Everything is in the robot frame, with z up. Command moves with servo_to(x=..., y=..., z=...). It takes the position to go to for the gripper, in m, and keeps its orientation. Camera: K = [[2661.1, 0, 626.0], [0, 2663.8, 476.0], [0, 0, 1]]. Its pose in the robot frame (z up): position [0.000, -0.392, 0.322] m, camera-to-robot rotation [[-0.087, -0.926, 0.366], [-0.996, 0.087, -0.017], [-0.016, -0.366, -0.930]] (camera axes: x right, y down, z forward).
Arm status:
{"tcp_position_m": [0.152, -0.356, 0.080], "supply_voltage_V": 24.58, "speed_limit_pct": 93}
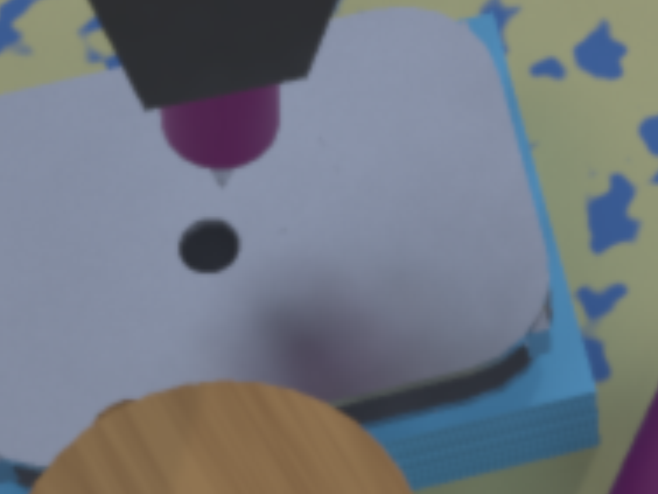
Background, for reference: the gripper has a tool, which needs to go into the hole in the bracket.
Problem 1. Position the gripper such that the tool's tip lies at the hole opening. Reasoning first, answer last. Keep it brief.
Now at [0.152, -0.356, 0.080]
Move by [-0.001, 0.004, -0.014]
x: 0.152 - 0.001 = 0.151
y: -0.356 + 0.004 = -0.352
z: 0.080 - 0.014 = 0.066
Answer: servo_to(x=0.151, y=-0.352, z=0.066)
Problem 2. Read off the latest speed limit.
93%
